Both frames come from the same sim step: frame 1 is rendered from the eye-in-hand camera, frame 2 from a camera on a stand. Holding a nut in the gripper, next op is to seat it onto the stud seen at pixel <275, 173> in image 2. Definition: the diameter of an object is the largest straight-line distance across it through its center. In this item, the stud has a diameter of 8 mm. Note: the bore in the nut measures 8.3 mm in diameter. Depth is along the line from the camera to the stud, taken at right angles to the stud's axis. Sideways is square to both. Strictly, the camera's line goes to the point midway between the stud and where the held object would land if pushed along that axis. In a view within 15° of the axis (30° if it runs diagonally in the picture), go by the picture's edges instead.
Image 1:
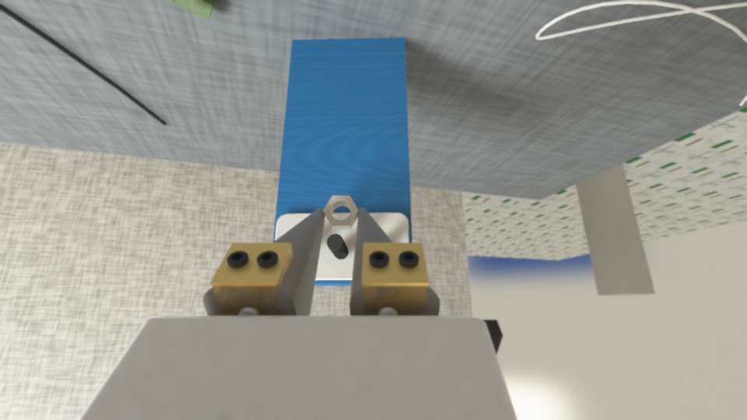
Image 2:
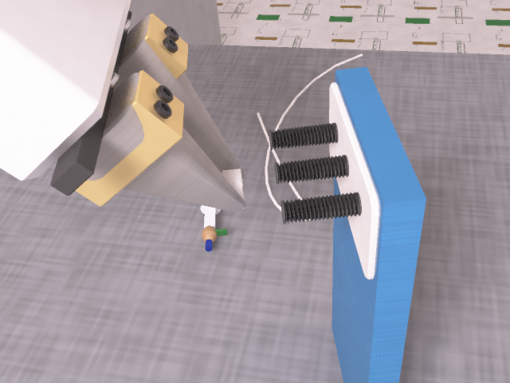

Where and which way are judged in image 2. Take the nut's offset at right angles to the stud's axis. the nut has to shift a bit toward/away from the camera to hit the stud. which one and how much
toward, 9.3 mm
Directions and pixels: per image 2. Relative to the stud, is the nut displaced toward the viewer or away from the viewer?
Away from the viewer
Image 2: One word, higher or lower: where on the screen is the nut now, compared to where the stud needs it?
lower
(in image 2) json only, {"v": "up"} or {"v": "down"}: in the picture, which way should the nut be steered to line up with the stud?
{"v": "up"}
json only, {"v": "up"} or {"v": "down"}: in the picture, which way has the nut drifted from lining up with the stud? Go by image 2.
{"v": "down"}
